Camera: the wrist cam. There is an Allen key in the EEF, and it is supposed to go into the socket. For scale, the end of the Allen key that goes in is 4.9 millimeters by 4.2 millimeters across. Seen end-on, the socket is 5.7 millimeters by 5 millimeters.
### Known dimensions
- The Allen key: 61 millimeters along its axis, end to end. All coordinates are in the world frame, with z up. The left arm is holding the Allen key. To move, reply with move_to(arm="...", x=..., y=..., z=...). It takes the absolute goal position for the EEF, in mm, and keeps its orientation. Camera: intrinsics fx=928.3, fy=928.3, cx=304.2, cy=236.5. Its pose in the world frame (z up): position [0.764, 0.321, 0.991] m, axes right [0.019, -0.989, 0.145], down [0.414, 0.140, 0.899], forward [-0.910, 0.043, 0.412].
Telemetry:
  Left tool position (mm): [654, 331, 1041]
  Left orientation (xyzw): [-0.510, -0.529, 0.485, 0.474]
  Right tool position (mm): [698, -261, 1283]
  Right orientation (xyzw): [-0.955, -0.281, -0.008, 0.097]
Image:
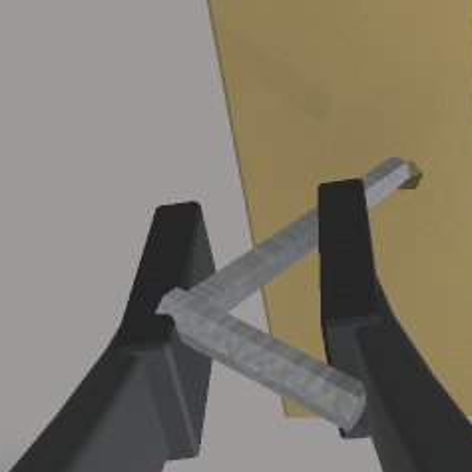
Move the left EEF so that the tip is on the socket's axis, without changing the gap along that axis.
move_to(arm="left", x=654, y=330, z=1044)
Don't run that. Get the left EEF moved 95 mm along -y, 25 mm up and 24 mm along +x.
move_to(arm="left", x=678, y=236, z=1066)
